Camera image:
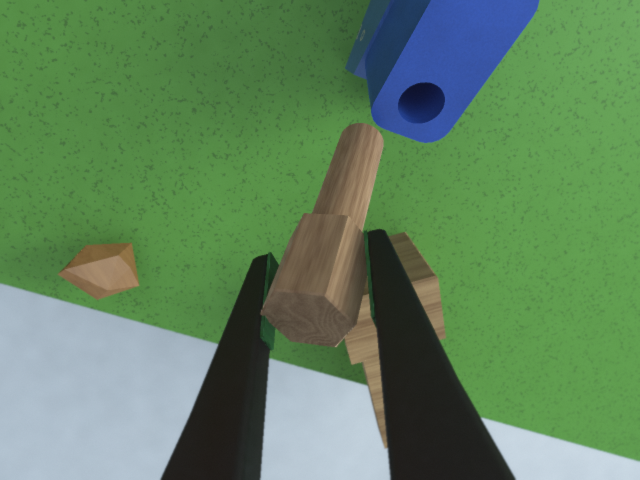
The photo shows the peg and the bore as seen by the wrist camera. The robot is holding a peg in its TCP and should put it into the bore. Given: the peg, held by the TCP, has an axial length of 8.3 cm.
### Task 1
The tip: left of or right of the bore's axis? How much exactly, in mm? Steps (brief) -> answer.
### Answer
Tip at (361, 142), bore at (421, 103)
Gap along the axis ≈ 5.5 mm
Pushed straight in, it lands at (360, 133)
Its miss has a component of 65.0 px left
Scale that way ≈ 2.72 px/mm
Offset = 65.0 / 2.72 = 23.9 mm
Answer: Left, 23.9 mm
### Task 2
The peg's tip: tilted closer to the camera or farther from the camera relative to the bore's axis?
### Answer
Farther
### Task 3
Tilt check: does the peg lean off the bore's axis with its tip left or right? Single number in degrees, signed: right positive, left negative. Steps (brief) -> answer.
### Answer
Tip at (361, 142)
50 mm back along its center line: (333, 232)
If it were straight, that would be at (371, 240)
The difference has a component of 35.2 px left
At about 3.27 px/mm, that's 35.2 / 3.27 = 10.8 mm
Its back end leans asin(10.8 / 50) = 12° that way, so its tip points right
Answer: 12
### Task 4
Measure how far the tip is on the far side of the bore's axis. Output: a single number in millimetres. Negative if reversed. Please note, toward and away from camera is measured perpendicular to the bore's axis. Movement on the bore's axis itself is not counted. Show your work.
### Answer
Tip at (361, 142), bore at (421, 103)
Gap along the axis ≈ 5.5 mm
Pushed straight in, it lands at (360, 133)
Its miss has a component of 16.2 px farther from the camera
Scale that way ≈ 2.27 px/mm
Offset = 16.2 / 2.27 = 7.1 mm
Answer: 7.1
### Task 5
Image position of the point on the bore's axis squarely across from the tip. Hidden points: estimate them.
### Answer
(423, 112)
